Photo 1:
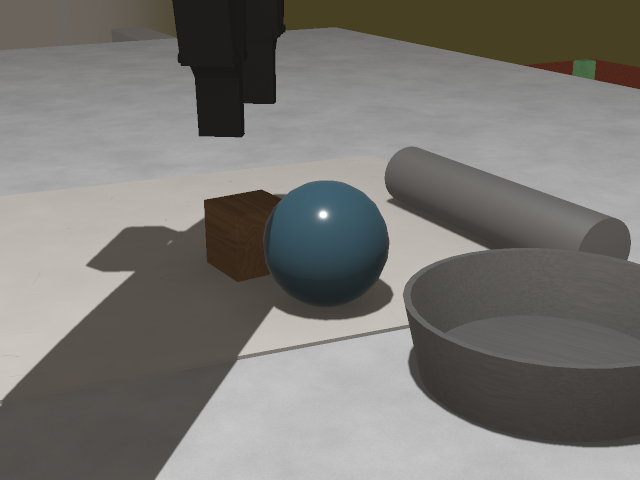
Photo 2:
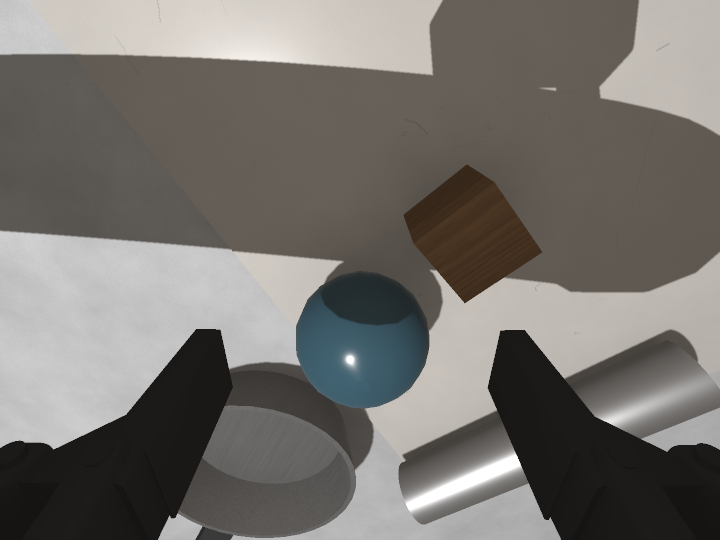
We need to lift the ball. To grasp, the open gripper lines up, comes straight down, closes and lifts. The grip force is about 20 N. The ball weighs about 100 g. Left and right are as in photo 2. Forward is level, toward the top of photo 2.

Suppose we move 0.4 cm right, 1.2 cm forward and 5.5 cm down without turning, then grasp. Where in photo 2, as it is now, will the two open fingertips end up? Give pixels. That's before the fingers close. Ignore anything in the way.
(276, 246) and (461, 246)

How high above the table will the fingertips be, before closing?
4.8 cm

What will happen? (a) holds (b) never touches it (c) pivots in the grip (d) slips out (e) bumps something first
b
